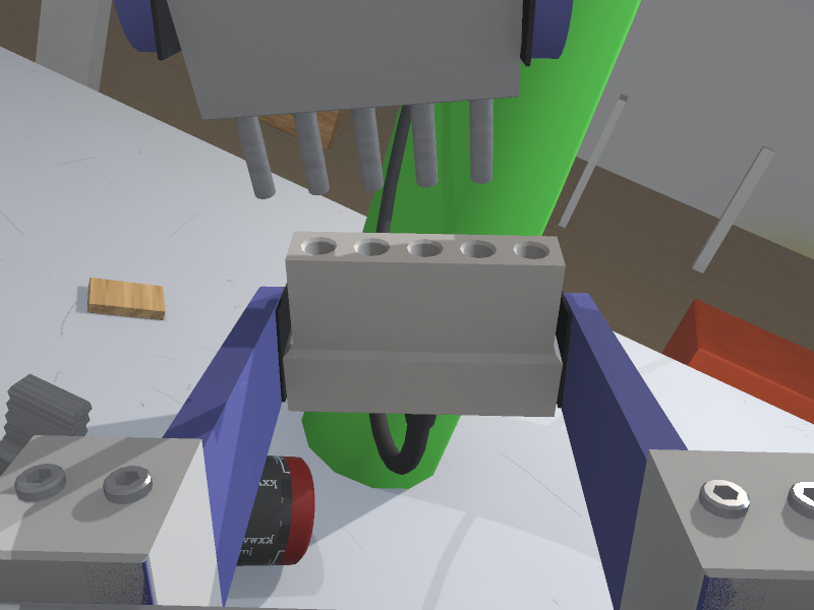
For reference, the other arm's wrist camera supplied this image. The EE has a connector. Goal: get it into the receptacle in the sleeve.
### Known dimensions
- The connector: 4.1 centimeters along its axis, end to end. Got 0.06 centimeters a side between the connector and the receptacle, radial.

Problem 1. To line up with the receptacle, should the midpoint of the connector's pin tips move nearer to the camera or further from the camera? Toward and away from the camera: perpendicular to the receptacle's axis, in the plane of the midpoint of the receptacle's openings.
Nearer

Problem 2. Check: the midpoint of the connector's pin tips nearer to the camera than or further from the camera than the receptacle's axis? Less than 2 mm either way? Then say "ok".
Further

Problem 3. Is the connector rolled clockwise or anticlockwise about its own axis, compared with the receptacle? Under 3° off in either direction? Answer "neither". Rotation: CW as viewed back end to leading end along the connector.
neither

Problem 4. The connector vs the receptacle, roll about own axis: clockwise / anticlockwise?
Anticlockwise

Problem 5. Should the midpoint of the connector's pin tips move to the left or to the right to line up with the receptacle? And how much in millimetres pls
8 mm right

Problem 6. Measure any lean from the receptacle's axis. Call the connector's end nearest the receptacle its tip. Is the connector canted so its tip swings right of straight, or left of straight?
Right

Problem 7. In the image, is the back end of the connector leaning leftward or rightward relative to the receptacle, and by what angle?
Leftward, 5°

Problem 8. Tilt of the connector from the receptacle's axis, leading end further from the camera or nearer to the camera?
Further
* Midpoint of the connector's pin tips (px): [372, 185]
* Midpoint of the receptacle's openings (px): [425, 247]
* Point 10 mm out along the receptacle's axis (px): [426, 187]
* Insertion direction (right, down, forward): [-0.01, 0.83, 0.56]
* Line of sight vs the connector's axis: 55°
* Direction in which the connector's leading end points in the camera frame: [0.07, 0.71, 0.70]
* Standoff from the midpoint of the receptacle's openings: 9 mm
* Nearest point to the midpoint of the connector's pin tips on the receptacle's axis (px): [426, 194]
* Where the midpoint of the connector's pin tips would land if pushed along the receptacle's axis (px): [373, 237]
